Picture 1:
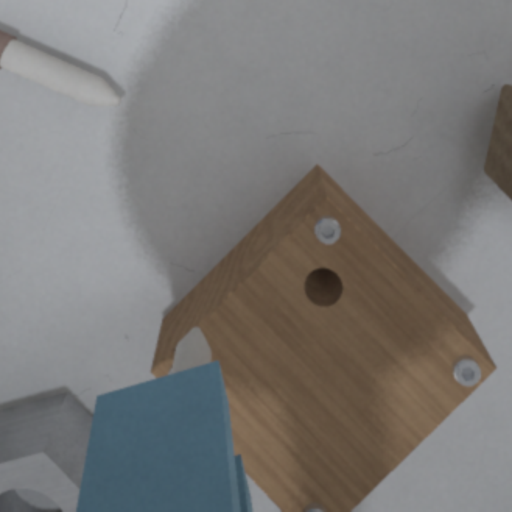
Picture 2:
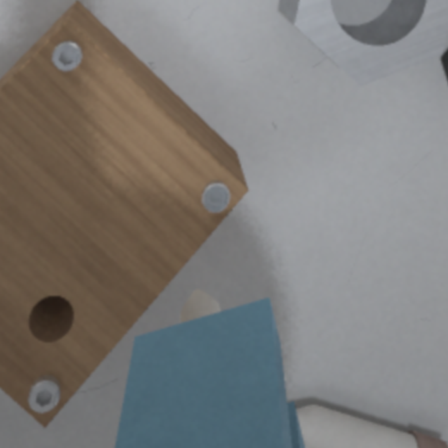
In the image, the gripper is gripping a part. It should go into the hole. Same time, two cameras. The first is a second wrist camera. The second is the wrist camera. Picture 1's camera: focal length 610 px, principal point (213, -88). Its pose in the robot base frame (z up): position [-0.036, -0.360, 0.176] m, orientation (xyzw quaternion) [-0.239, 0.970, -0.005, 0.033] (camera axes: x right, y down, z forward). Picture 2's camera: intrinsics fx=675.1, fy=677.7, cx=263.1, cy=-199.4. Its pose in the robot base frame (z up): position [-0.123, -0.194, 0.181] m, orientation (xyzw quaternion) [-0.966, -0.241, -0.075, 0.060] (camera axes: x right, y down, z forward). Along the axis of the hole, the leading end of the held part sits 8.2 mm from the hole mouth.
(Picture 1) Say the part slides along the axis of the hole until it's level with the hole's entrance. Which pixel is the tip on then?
(199, 309)
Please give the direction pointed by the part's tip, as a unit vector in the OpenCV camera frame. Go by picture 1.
[0.07, -0.02, 1.00]
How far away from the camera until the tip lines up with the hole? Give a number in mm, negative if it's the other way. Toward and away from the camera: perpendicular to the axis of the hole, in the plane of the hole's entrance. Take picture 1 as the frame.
-5.7
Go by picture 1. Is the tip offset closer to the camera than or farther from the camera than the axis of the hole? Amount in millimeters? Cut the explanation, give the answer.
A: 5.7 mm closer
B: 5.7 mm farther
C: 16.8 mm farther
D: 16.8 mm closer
B
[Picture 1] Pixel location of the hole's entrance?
(323, 287)
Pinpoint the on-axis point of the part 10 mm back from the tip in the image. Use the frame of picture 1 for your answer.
(192, 362)
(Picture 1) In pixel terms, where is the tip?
(196, 331)
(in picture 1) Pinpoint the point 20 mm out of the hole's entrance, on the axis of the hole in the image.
(334, 341)
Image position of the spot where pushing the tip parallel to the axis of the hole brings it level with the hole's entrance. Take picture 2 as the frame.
(194, 271)
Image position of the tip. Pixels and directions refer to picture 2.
(197, 294)
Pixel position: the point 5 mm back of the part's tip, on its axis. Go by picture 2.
(199, 308)
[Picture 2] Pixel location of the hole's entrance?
(51, 318)
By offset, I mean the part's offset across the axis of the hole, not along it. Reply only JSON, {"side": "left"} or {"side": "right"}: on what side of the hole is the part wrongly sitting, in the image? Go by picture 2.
{"side": "right"}
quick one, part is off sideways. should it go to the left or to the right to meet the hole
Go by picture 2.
to the left
